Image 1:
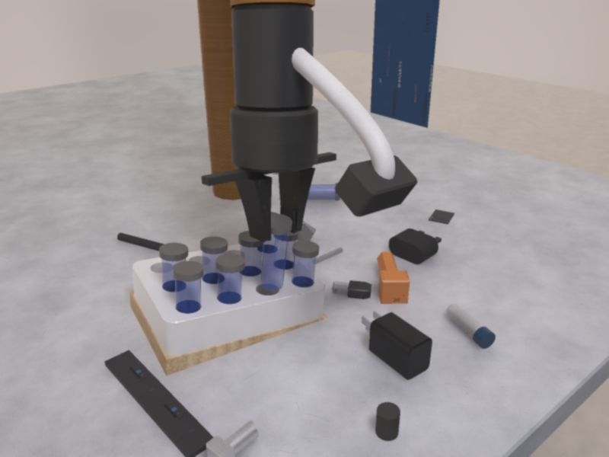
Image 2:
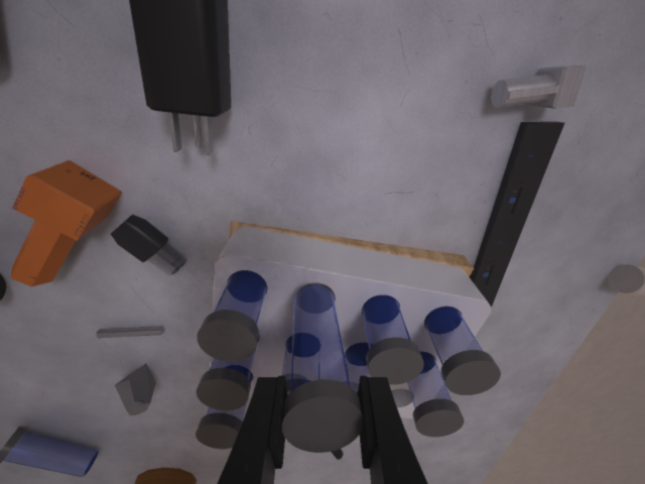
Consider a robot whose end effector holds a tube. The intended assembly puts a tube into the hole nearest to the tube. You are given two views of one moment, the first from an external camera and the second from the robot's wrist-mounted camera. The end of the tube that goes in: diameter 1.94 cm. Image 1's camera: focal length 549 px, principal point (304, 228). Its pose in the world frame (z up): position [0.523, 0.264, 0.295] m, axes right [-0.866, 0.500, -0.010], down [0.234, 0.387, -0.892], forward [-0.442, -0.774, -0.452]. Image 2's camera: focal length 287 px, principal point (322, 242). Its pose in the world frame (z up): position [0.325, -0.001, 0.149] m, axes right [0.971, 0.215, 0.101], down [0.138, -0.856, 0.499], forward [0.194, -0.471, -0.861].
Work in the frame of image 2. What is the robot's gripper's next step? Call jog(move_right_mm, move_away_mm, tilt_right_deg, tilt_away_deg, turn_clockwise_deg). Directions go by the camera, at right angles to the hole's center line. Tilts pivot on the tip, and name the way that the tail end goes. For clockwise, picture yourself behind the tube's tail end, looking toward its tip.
jog(0.7, 4.3, -4, 7, 0)
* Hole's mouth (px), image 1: (267, 289)
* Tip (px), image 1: (271, 284)
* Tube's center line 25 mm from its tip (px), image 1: (273, 260)
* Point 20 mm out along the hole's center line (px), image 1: (268, 268)
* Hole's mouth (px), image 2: (315, 298)
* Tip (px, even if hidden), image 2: (314, 300)
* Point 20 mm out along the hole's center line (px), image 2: (314, 327)
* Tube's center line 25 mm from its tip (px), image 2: (316, 335)
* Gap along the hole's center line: 6.8 mm
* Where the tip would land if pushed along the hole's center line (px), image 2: (314, 292)
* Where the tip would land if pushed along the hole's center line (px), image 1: (271, 291)
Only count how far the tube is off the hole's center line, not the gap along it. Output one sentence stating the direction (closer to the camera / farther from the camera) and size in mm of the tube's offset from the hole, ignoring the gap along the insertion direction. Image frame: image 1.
The tube is 2.9 mm closer to the camera.
